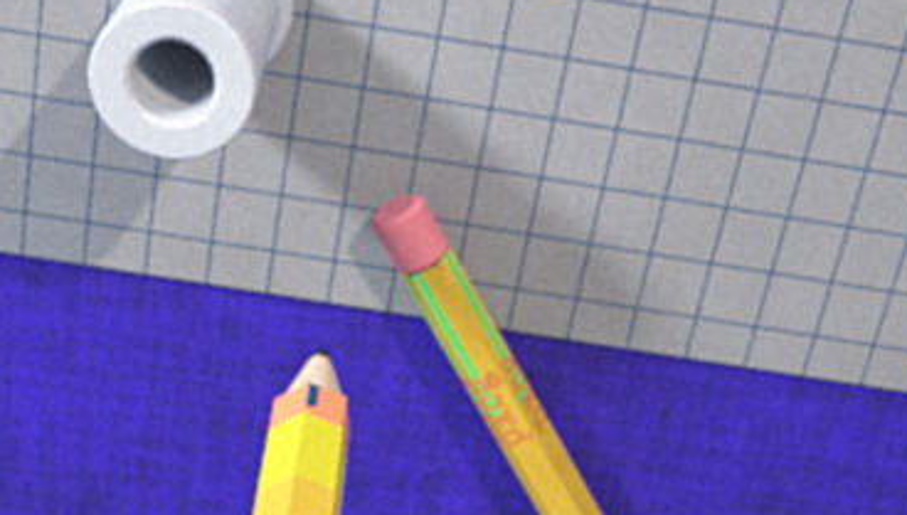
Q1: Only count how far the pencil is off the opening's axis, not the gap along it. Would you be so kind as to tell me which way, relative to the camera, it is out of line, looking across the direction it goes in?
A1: Away from the camera
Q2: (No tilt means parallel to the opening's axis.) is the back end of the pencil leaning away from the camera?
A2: yes
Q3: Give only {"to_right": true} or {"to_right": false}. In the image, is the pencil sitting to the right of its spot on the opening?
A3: {"to_right": true}
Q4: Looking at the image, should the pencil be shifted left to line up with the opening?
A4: Yes
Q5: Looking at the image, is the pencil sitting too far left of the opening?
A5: No
